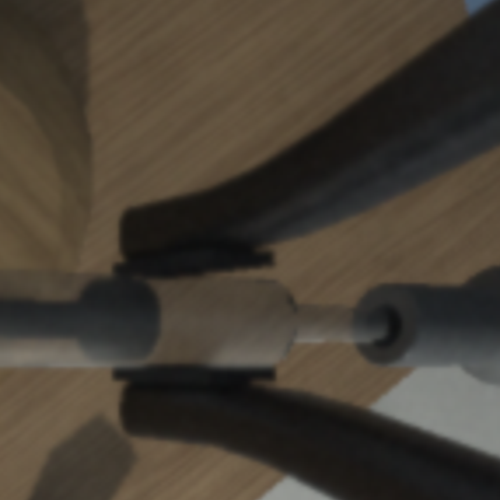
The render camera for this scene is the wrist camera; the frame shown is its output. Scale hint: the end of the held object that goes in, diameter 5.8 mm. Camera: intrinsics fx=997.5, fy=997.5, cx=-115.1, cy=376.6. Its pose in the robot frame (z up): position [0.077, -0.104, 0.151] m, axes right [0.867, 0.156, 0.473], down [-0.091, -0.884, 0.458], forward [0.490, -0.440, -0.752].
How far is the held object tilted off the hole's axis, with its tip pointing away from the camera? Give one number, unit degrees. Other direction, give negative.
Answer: 0
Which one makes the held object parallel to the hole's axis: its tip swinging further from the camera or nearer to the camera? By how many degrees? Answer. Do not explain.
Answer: 0 degrees
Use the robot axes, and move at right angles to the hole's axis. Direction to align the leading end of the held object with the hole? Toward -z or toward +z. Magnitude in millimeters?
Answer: 3.0 mm -z
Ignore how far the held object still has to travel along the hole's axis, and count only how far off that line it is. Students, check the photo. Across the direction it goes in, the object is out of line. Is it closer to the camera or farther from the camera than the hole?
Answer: Closer
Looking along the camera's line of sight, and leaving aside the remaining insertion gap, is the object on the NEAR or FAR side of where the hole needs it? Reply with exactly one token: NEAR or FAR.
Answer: NEAR
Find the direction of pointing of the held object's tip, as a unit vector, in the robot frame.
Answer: [0.99, -0.01, 0.16]
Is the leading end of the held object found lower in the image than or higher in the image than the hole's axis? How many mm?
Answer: 0.2 mm higher
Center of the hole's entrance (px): (382, 325)
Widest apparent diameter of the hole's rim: 45 px
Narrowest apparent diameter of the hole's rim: 37 px
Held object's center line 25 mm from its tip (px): (241, 322)
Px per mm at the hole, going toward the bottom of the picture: 6.5
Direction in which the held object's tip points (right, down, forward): [0.93, -0.01, 0.37]
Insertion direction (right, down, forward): [0.93, -0.02, 0.37]
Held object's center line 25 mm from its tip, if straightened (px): (241, 324)
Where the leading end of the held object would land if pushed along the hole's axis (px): (401, 324)
